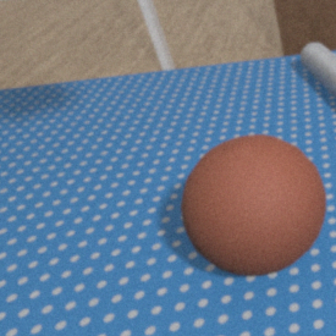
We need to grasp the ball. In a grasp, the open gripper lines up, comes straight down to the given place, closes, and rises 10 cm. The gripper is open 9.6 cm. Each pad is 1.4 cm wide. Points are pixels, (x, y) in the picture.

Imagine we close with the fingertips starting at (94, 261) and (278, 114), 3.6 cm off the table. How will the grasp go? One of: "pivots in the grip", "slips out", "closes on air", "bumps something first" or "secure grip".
slips out
